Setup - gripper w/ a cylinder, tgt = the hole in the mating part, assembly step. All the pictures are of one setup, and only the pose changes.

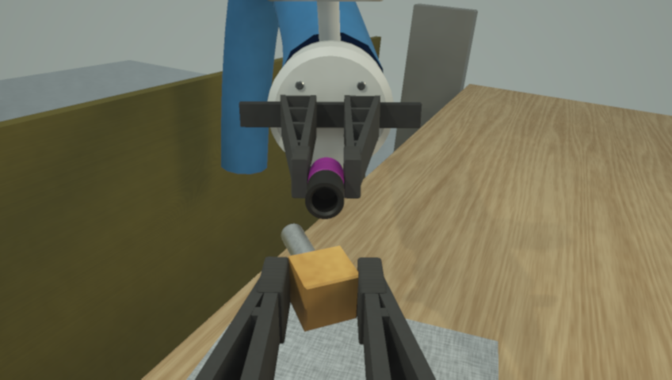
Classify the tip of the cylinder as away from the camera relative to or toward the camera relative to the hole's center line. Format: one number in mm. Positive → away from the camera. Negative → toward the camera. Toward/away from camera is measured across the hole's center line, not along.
+6.4
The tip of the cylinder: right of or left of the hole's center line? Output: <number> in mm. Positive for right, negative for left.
-9.0
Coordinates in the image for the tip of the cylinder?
(291, 232)

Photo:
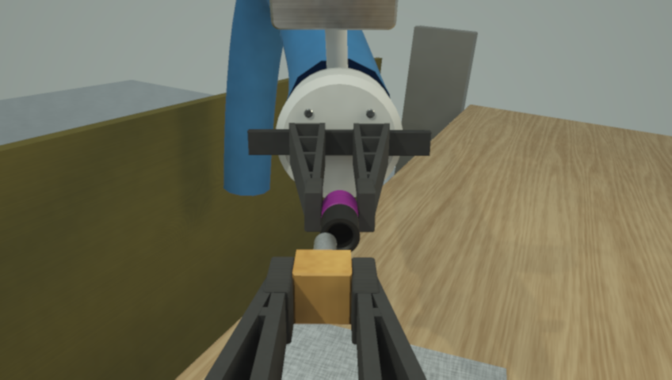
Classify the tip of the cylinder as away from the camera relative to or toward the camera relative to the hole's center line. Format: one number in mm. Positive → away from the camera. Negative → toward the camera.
+0.3
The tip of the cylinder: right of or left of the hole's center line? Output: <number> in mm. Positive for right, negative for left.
-4.5
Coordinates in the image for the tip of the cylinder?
(325, 242)

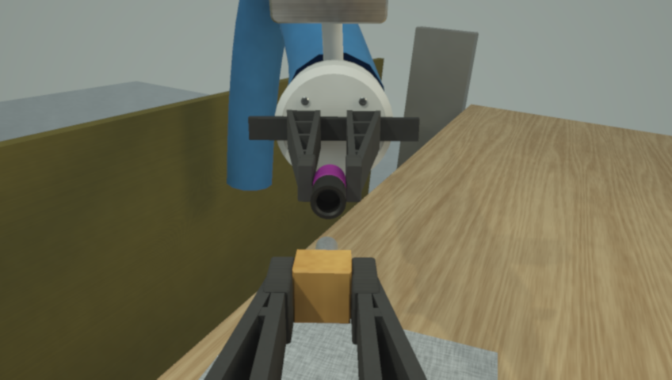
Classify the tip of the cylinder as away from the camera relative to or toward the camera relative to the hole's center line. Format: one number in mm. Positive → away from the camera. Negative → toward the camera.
+5.2
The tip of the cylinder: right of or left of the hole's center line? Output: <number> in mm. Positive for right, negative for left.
+0.6
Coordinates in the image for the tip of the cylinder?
(326, 246)

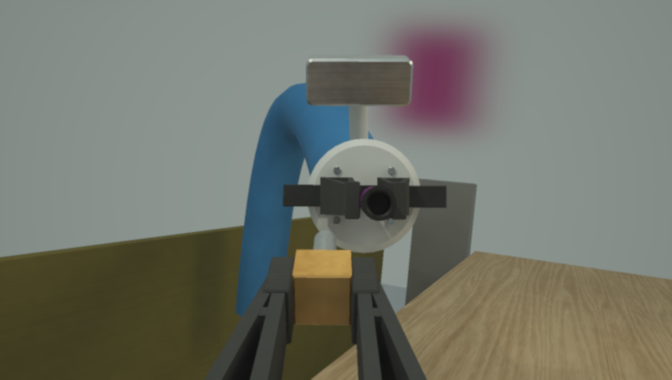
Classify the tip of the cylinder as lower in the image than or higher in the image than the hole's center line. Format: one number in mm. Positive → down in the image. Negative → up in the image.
+10.3
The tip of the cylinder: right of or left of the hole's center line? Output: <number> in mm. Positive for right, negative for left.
-19.0
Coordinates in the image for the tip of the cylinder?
(325, 239)

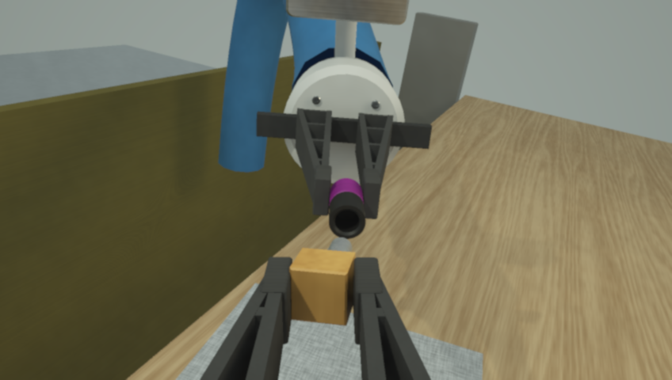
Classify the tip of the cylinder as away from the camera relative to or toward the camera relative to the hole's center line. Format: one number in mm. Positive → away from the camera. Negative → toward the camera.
-0.3
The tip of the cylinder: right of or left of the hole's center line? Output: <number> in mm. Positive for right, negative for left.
-2.1
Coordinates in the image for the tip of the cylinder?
(341, 247)

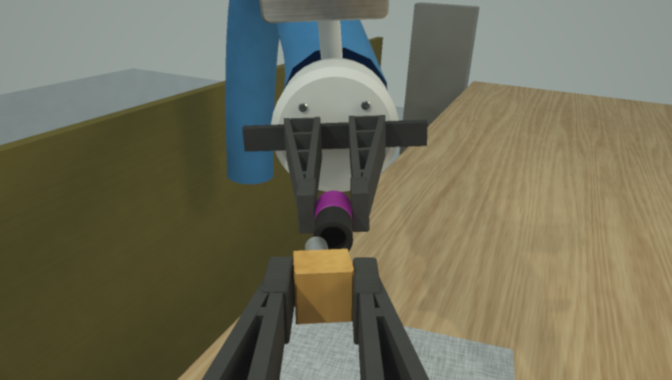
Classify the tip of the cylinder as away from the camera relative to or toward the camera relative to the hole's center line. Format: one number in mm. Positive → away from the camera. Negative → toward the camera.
+0.9
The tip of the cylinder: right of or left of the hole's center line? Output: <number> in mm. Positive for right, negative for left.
-5.2
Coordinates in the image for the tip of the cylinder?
(316, 246)

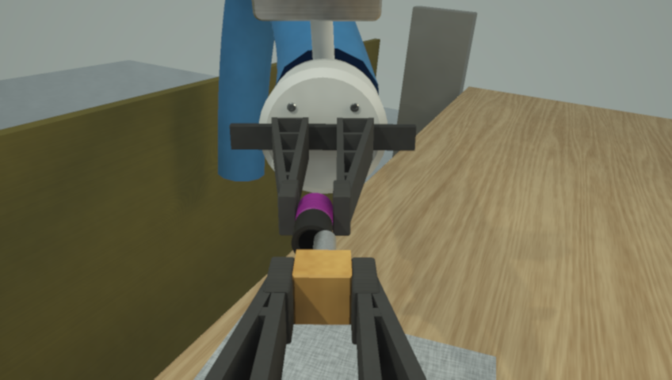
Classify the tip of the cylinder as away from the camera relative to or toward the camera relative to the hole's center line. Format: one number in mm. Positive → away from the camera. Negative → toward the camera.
-2.0
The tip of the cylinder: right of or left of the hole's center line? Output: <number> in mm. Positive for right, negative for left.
+4.1
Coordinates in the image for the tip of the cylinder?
(325, 240)

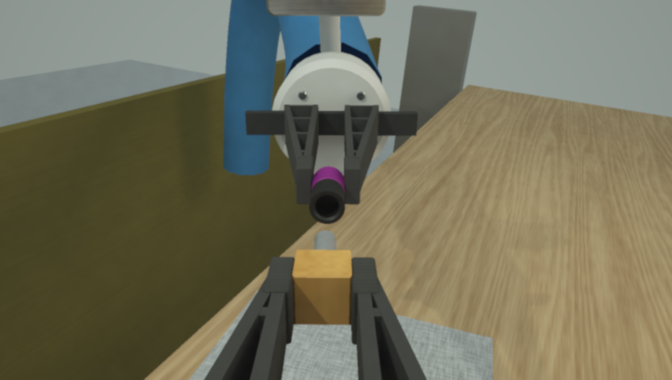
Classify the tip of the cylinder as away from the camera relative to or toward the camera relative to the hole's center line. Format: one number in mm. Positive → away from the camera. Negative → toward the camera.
0.0
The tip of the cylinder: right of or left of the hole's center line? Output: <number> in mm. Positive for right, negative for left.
0.0
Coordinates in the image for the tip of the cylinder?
(325, 239)
